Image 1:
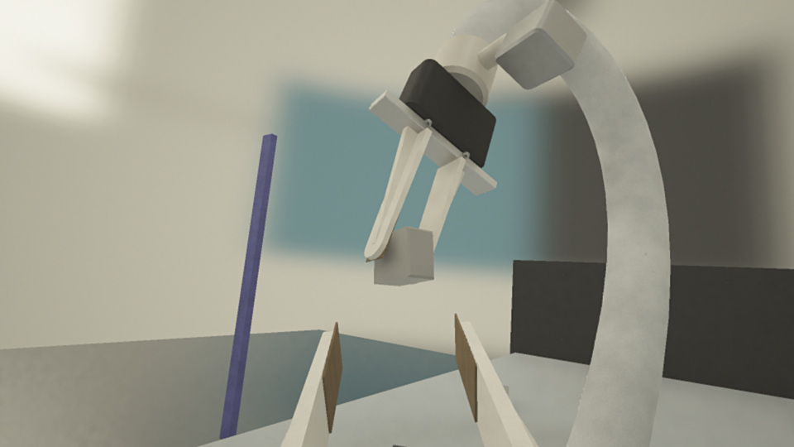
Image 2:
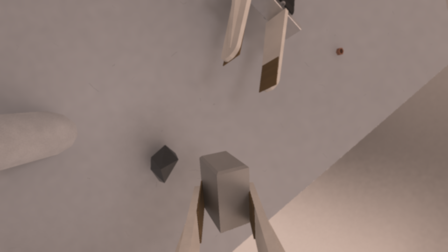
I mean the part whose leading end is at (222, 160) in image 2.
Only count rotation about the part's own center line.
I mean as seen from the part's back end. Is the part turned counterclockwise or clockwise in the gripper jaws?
clockwise
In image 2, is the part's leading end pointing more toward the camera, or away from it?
toward
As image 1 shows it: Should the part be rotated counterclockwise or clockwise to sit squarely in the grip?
clockwise
